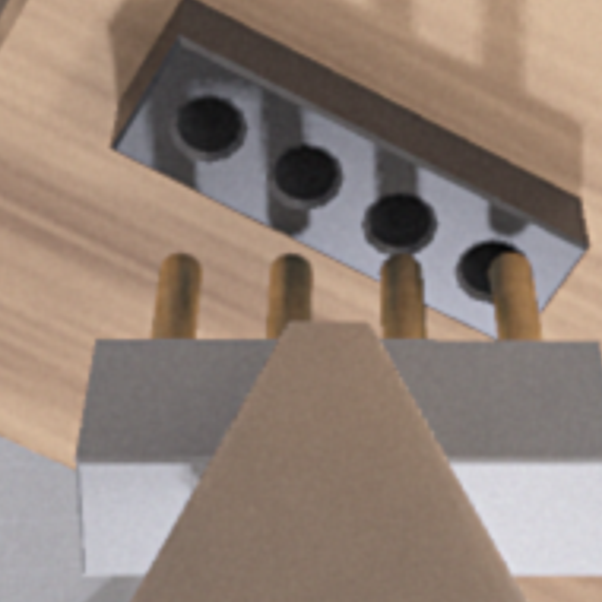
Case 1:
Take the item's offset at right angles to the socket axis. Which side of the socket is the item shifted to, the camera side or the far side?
The far side, 4.2 mm.
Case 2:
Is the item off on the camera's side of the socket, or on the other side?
the other side
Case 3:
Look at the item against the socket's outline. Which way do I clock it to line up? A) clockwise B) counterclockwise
A
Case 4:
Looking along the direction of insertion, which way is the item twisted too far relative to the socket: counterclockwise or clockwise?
counterclockwise
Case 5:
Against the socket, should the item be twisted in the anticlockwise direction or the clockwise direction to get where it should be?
clockwise
